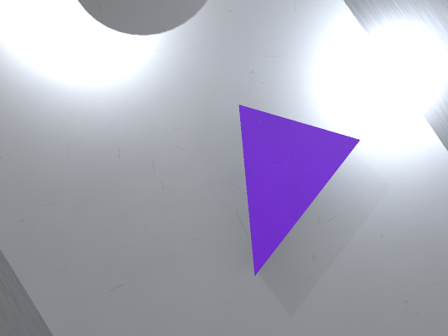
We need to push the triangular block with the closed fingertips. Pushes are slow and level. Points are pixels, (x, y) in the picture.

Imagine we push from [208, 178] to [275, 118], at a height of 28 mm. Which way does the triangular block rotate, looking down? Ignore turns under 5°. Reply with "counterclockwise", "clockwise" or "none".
clockwise
